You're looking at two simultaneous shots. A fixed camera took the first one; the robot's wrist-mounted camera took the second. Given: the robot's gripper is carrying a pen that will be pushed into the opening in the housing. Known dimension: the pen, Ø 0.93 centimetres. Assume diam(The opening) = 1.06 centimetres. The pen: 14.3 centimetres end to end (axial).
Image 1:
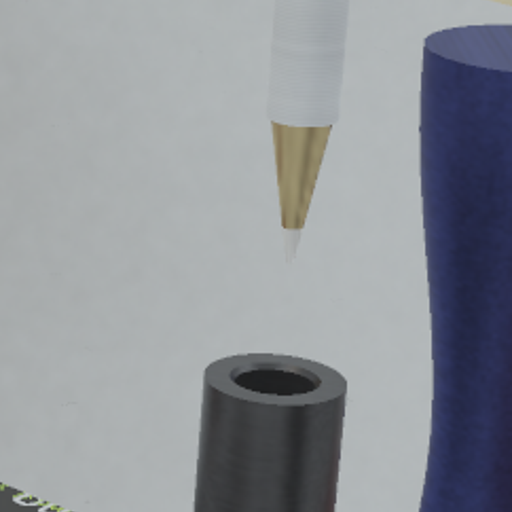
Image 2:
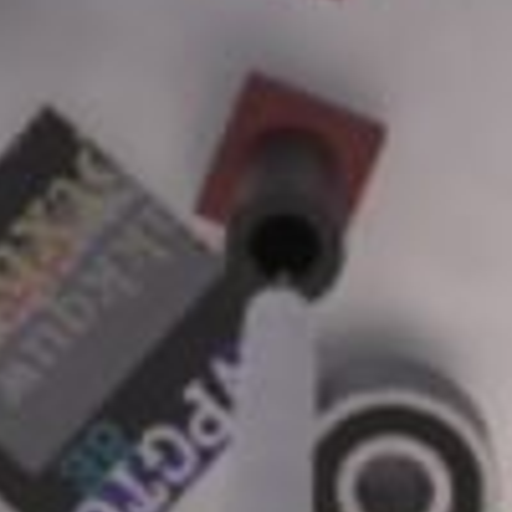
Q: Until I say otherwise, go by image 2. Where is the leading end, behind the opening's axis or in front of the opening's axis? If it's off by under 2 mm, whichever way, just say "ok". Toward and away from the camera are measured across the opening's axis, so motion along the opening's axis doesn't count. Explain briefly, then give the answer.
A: Image 2: leading end at (282, 278), opening at (284, 249)
Image 1: leading end at (289, 262), opening at (275, 378)
Let g be the gap along the axis, d the offset away from image 2's camera, and s the offset to the right in image 2
s ≈ -0.1 mm
In image 2 it looks 4.1 mm out along the axis: 0.28 g + 0.96 d = 4.1
In image 1 it looks 15.5 mm out along the axis: 0.93 g - 0.02 d - 0.36 s = 15.5
Solving: g = 16.6 mm, d = -0.6 mm
Answer: ok
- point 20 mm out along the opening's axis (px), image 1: (287, 237)
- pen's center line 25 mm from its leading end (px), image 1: (305, 78)
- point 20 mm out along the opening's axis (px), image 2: (281, 289)
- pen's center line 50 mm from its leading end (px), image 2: (273, 405)
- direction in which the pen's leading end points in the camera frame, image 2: [0.12, -0.06, 0.99]
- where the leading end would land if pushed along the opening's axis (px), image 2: (284, 246)
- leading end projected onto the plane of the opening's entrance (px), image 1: (279, 378)
